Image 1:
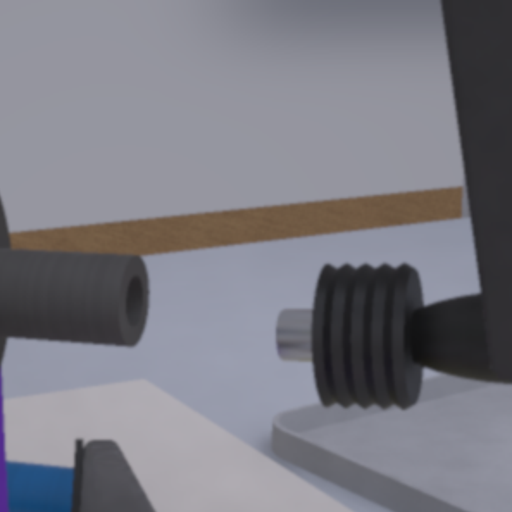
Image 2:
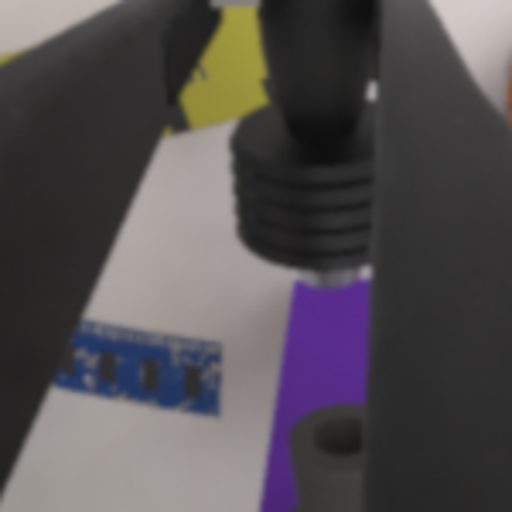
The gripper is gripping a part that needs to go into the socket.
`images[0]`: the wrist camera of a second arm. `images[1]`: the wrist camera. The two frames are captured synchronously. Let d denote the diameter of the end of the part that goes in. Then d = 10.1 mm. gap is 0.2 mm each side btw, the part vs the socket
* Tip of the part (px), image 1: (282, 335)
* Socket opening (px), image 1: (134, 301)
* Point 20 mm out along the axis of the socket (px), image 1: (231, 307)
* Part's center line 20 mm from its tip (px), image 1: (387, 336)
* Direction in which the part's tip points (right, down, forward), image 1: [-0.92, 0.00, 0.38]
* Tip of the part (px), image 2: (329, 271)
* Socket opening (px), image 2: (344, 435)
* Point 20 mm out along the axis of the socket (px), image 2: (333, 340)
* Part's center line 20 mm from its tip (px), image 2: (323, 158)
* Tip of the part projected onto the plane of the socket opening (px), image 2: (344, 417)
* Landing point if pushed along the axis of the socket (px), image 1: (135, 324)
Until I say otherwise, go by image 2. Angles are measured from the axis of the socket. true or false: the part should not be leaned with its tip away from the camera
true
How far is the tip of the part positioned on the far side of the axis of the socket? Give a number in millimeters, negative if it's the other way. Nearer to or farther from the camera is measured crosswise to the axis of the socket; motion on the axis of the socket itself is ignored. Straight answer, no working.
4.9
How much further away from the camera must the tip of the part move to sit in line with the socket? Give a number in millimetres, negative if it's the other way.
-4.9
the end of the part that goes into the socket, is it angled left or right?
left
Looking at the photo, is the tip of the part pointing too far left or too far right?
It's pointing too far left.
